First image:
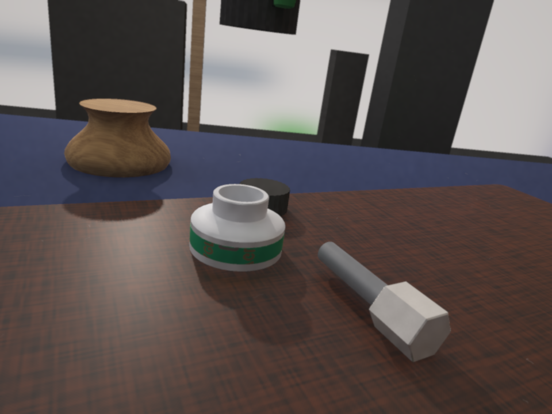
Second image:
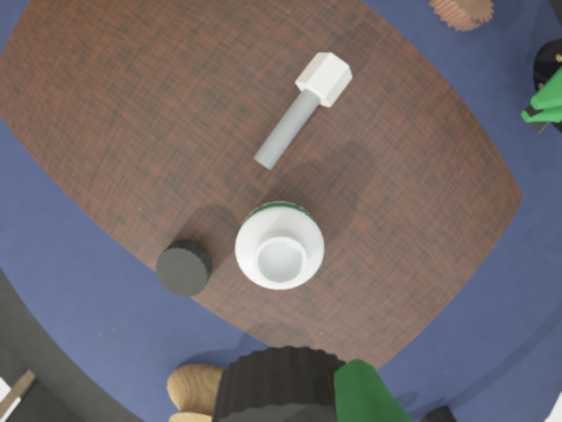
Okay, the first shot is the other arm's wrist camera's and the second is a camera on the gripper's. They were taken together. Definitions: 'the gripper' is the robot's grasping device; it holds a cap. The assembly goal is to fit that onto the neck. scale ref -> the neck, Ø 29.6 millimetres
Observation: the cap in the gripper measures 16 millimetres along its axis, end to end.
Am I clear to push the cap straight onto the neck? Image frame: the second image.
Yes. It's lined up and straight, so slide it straight on.
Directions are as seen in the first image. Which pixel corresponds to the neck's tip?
[241, 193]
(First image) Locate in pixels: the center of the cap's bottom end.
[257, 29]
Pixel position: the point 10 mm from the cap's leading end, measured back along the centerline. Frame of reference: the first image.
[260, 5]
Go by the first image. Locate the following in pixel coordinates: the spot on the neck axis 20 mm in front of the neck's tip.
[245, 156]
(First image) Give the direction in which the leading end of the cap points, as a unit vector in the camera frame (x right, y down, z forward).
[-0.12, 0.92, 0.37]
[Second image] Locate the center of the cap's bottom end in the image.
[286, 391]
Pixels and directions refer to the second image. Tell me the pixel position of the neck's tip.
[280, 262]
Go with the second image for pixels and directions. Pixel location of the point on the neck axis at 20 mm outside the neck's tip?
[281, 281]
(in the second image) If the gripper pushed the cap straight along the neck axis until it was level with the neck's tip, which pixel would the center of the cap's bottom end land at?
[280, 262]
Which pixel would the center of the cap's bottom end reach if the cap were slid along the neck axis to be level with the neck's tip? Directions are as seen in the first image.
[241, 193]
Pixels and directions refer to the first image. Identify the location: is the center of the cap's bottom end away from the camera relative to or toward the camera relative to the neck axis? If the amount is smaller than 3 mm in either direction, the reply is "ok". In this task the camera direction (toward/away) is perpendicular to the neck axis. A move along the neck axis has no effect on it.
ok
